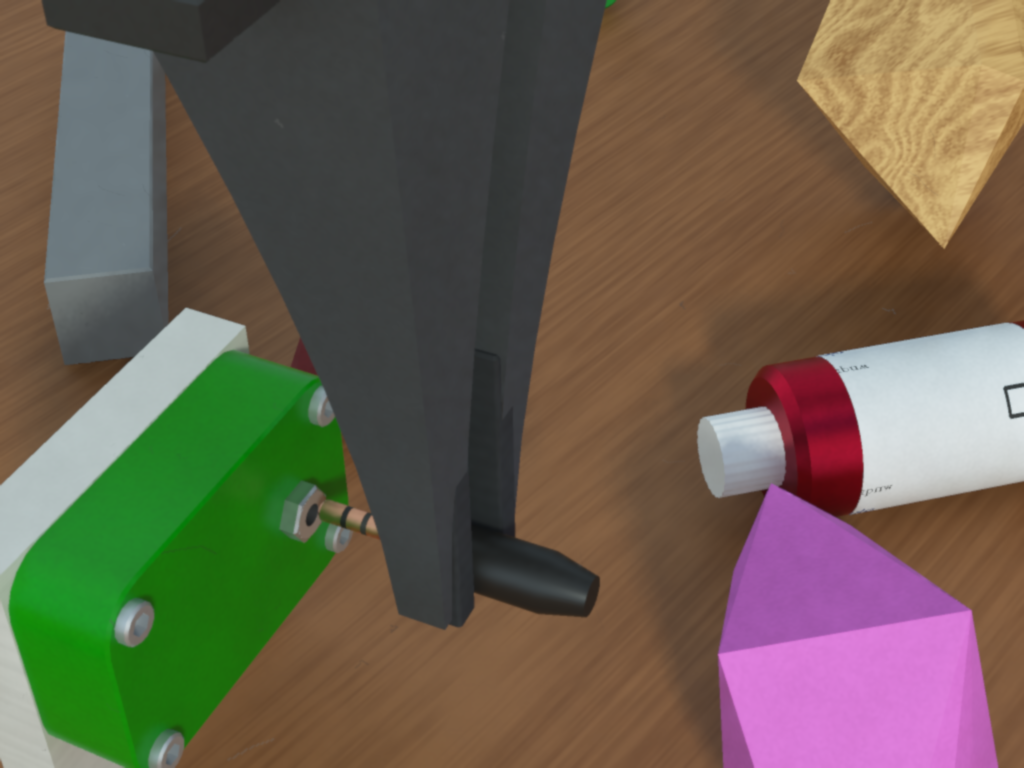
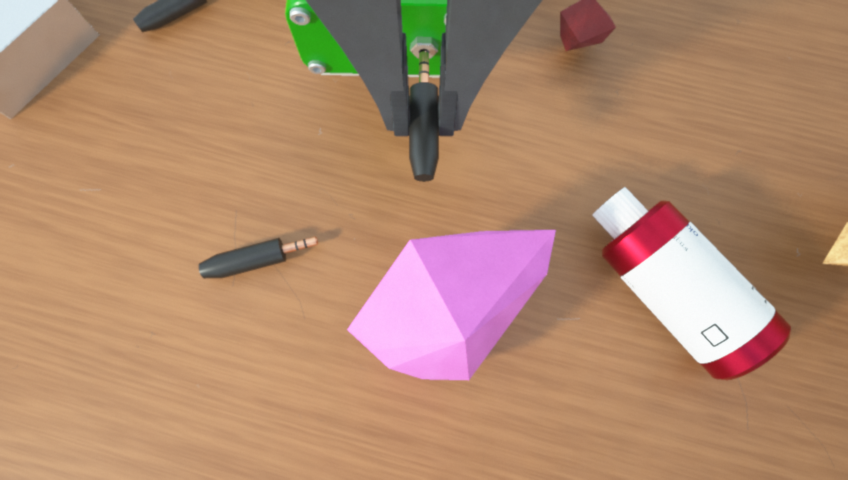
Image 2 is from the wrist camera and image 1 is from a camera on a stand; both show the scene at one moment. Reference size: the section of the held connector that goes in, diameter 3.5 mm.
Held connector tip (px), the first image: (322, 509)
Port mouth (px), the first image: (311, 514)
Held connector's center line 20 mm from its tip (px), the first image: (436, 546)
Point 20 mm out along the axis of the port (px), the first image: (423, 554)
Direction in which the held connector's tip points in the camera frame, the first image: [-0.91, -0.26, 0.33]
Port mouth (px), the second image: (424, 51)
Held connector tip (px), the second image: (423, 53)
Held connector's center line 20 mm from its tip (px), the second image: (423, 106)
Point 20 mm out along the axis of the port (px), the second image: (422, 103)
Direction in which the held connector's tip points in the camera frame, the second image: [0.00, -0.96, 0.27]
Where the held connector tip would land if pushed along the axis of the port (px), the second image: (424, 48)
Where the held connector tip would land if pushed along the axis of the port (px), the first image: (310, 505)
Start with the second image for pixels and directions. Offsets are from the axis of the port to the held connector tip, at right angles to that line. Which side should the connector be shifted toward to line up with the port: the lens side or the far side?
the far side
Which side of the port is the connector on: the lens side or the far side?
the lens side
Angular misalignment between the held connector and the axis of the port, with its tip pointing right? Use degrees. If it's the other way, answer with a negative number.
-1
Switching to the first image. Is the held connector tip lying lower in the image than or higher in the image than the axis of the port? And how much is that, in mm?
1.4 mm higher
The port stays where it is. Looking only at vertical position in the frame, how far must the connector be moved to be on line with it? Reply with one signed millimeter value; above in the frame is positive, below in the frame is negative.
-1.4 mm
